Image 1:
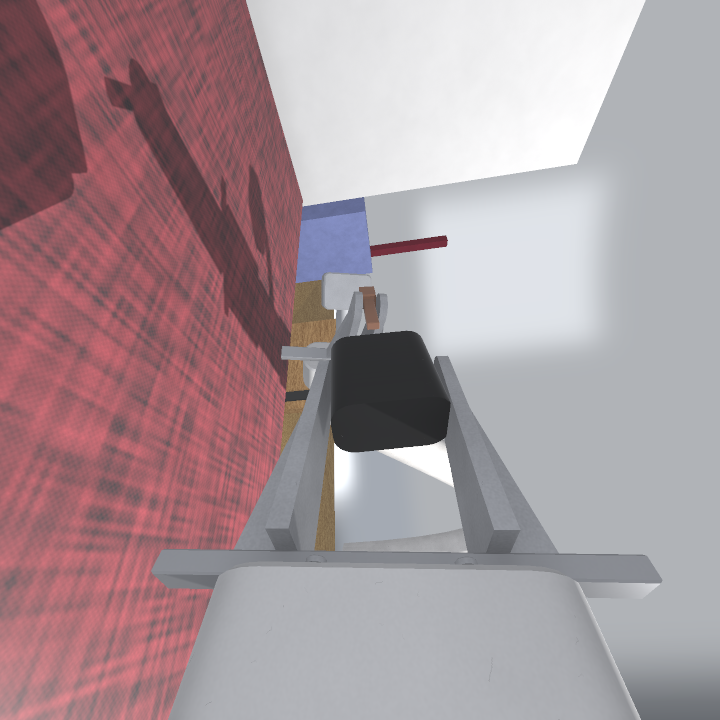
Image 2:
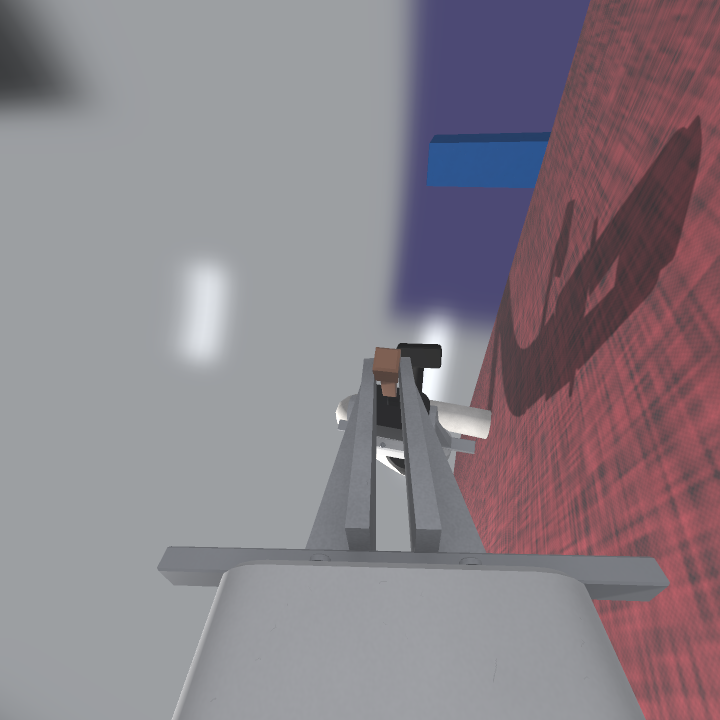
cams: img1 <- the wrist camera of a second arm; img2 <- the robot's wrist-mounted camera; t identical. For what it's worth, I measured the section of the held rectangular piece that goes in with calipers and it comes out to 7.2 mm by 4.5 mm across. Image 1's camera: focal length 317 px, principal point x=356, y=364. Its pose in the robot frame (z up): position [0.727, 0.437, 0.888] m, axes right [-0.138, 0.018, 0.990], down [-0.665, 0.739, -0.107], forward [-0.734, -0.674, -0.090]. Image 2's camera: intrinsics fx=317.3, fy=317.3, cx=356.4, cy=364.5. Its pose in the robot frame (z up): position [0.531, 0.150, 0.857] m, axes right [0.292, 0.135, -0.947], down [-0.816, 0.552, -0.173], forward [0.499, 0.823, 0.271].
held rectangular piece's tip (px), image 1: x=373, y=326
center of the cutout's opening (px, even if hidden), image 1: x=377, y=350
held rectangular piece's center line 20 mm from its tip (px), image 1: x=369, y=310
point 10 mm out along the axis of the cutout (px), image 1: x=375, y=339
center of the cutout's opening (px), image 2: x=393, y=401
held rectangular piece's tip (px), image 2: x=389, y=392
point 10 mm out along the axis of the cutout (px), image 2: x=393, y=397
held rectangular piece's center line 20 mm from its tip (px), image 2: x=388, y=380
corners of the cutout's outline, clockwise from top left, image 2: x=387, y=396, x=400, y=399, x=399, y=406, x=386, y=404
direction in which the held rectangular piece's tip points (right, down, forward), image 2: [0.12, 0.36, 0.92]
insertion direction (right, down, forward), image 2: [0.12, 0.37, 0.92]
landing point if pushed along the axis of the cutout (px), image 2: x=391, y=406
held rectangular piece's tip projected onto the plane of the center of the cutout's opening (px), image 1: x=379, y=355
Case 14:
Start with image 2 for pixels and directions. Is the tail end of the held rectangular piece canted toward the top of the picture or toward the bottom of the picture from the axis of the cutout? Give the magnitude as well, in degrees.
0.2° down
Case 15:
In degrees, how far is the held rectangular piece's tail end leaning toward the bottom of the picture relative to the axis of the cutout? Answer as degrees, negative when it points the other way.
0.2
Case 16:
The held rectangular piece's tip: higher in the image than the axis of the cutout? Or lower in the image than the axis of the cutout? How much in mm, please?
2.8 mm lower
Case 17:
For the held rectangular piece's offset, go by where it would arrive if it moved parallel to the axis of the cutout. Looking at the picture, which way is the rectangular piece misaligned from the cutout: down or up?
Down
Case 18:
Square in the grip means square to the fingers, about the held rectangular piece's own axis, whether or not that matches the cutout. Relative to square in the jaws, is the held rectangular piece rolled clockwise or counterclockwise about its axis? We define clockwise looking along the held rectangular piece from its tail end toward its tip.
clockwise
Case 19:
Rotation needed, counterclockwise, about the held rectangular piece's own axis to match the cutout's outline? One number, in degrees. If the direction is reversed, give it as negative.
-2.3
